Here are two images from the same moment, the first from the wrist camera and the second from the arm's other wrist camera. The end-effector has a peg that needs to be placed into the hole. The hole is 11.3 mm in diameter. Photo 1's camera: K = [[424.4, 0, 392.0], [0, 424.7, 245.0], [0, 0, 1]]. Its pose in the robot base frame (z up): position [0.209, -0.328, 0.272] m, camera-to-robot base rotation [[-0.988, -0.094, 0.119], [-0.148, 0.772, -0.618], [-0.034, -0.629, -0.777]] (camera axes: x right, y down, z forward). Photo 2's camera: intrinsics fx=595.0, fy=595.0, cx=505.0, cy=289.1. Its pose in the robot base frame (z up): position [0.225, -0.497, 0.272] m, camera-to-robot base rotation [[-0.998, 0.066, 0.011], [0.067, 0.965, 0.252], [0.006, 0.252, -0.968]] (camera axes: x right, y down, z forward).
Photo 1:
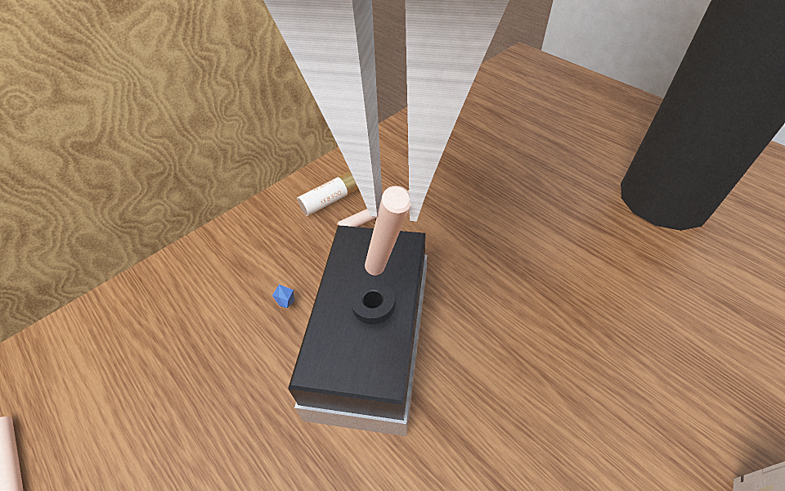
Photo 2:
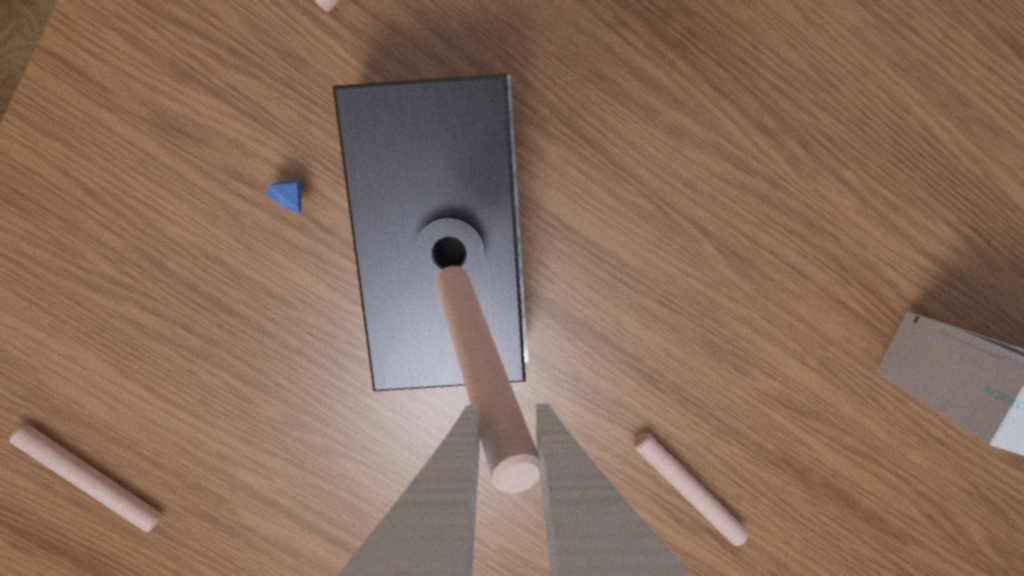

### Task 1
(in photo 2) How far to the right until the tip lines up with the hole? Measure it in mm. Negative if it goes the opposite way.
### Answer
-3.8
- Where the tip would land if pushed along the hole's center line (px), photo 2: (459, 257)
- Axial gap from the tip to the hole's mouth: 34.8 mm
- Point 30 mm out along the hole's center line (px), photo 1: (368, 268)
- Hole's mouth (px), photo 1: (372, 298)
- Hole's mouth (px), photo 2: (449, 254)

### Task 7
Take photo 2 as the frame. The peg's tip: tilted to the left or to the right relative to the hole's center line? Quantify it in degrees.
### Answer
14° left

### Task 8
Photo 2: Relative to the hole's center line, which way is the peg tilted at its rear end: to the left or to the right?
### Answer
Right
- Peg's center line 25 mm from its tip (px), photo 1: (379, 250)
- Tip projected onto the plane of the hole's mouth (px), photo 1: (378, 301)

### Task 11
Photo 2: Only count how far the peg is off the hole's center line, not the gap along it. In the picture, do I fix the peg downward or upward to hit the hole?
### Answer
Fix it upward in the picture.
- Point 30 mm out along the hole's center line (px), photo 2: (440, 272)
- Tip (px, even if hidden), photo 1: (374, 266)
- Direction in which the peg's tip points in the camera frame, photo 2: [-0.24, -0.50, 0.83]
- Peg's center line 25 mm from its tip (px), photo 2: (467, 324)

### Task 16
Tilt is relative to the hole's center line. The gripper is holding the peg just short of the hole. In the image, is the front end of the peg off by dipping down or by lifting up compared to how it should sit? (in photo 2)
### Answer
up

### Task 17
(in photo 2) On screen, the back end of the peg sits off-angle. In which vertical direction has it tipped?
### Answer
Down
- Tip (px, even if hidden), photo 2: (452, 279)

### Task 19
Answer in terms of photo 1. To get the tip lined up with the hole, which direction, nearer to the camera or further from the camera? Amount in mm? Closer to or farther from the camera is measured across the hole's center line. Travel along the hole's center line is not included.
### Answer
2.4 mm further
